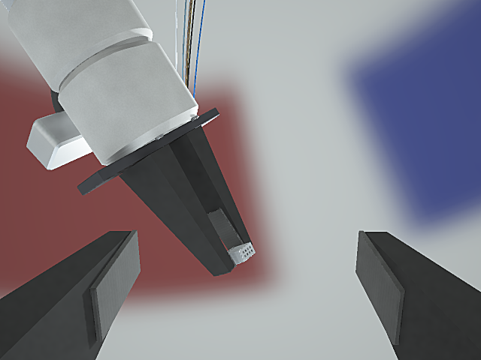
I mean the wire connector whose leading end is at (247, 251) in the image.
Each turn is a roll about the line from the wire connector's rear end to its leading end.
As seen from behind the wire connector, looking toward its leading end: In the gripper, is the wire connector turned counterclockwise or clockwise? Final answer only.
Counterclockwise
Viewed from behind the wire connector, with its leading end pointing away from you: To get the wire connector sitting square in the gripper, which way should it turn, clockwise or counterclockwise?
Clockwise
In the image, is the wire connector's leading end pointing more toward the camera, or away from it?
Toward
